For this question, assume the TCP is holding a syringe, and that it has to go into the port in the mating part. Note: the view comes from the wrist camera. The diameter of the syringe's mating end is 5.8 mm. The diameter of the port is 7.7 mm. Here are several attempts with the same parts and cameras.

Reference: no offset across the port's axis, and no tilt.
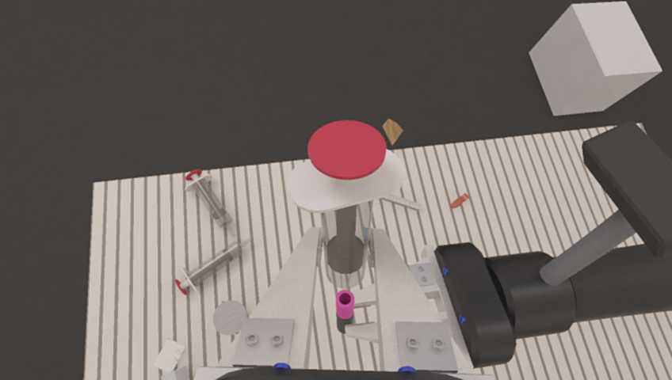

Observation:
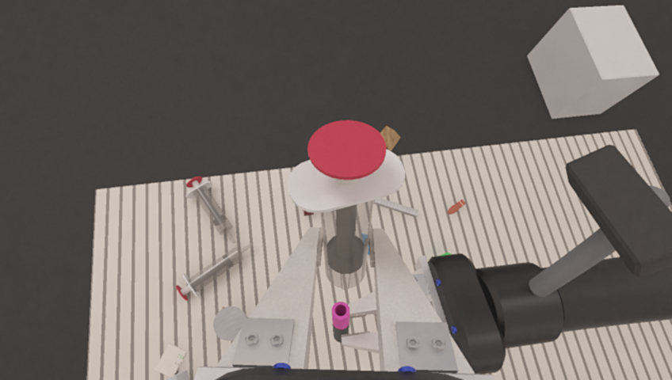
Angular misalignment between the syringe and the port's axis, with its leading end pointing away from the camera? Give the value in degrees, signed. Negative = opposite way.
0
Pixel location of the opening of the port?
(340, 310)
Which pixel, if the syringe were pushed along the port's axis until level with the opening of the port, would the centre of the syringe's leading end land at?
(344, 306)

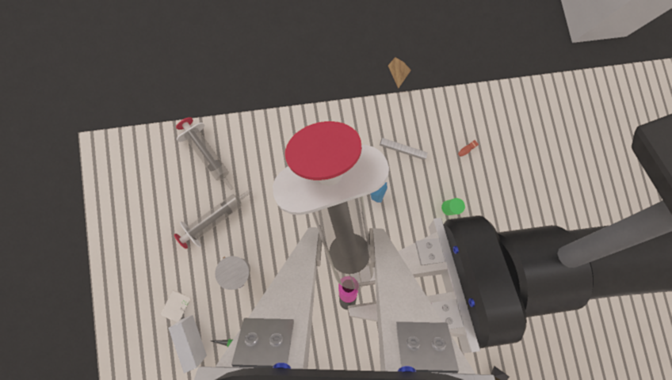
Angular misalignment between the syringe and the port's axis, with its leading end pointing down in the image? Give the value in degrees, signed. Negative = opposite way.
+11
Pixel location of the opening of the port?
(348, 286)
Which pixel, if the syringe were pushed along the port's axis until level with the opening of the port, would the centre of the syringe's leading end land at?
(357, 287)
